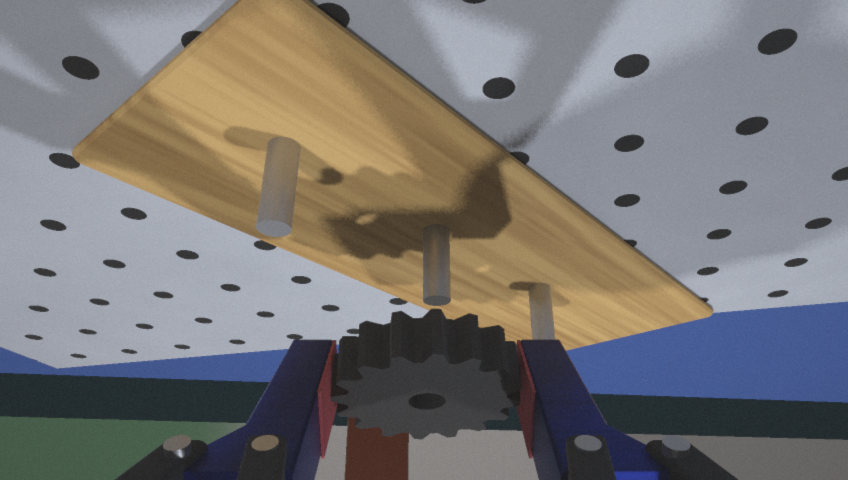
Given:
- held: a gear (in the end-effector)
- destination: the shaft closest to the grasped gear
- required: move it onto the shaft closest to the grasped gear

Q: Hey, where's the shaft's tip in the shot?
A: (436, 300)
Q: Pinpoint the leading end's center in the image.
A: (425, 358)
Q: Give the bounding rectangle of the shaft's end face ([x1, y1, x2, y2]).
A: [423, 295, 450, 305]
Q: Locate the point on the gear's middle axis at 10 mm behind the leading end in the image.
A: (426, 397)
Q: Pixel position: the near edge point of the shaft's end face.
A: (437, 295)
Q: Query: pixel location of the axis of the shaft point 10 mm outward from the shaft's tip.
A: (437, 338)
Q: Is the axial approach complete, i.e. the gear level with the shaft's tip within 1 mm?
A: No
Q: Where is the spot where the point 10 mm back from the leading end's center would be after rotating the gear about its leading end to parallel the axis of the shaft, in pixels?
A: (425, 400)
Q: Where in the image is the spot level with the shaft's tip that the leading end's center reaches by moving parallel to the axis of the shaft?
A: (425, 300)
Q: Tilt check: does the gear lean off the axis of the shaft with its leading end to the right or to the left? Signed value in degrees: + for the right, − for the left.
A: -1
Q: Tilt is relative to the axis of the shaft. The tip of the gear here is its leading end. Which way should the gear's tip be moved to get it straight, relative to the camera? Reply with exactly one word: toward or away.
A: toward
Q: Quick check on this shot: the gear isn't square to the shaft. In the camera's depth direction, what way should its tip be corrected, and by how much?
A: Toward the camera, 11°
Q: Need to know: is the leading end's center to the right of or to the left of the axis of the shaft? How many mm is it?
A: Left, 2.8 mm
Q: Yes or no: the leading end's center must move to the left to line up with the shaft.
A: No
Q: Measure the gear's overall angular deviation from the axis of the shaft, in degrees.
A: 12°
